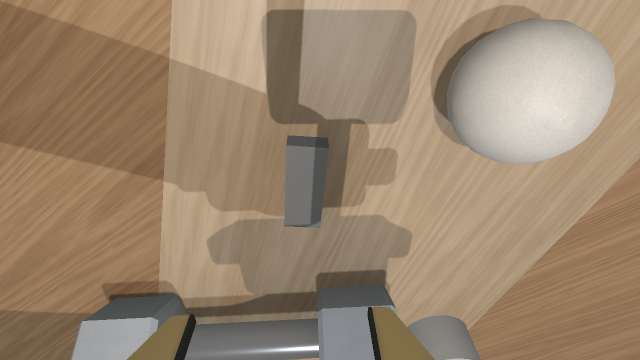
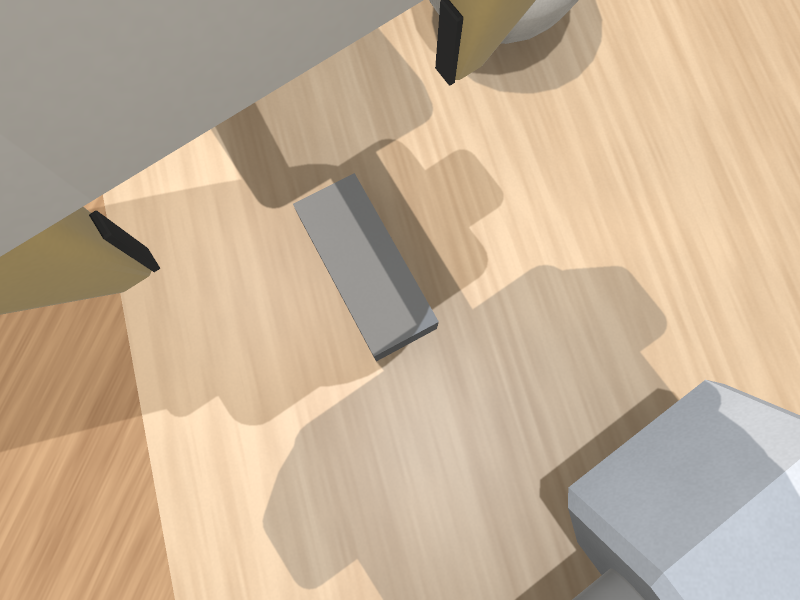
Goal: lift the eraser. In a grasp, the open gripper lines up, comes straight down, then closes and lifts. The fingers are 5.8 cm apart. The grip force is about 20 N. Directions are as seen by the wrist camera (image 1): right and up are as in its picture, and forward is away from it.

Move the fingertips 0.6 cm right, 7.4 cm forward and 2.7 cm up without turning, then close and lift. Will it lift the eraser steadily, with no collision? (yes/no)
yes
